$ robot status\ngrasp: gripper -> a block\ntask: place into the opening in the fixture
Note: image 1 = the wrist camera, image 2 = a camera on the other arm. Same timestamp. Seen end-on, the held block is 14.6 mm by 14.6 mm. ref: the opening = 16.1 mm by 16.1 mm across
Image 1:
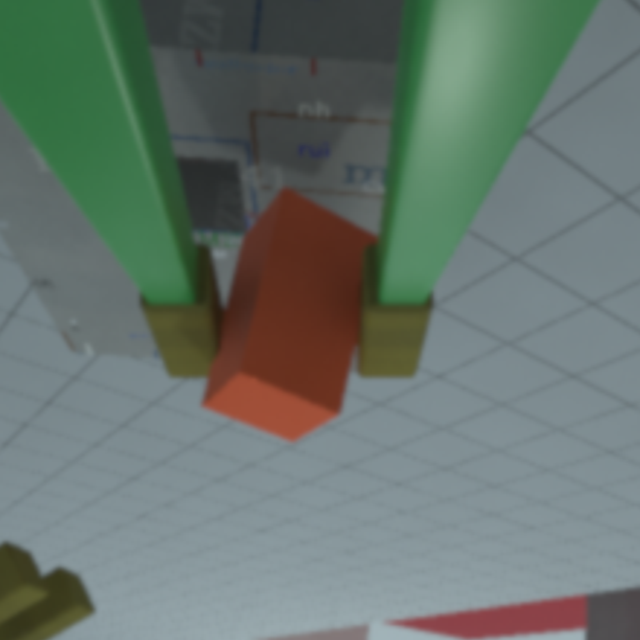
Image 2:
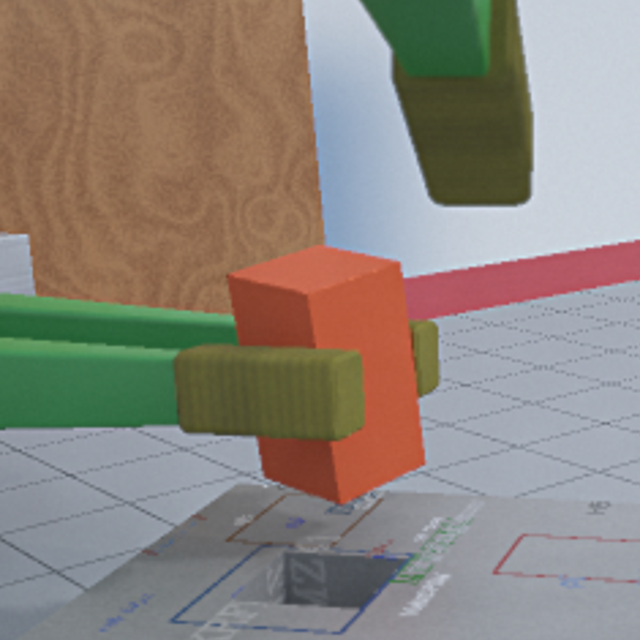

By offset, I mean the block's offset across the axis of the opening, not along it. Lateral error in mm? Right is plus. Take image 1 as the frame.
17.5 mm
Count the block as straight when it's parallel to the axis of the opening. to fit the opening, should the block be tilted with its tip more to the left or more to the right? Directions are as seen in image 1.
left
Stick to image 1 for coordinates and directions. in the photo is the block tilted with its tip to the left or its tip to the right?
right
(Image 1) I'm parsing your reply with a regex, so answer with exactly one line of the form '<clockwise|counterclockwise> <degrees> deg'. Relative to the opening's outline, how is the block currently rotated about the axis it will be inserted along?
clockwise 28 deg
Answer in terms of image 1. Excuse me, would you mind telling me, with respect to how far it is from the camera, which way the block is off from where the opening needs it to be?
Too near the camera
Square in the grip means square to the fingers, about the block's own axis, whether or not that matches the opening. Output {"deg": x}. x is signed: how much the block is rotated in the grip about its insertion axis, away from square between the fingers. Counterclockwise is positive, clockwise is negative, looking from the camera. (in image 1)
{"deg": -28}
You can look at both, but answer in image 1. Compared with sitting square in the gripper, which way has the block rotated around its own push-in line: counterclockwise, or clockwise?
It has rotated clockwise, by 28 degrees.
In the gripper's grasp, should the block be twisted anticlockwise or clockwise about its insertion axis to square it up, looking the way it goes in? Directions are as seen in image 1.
Anticlockwise
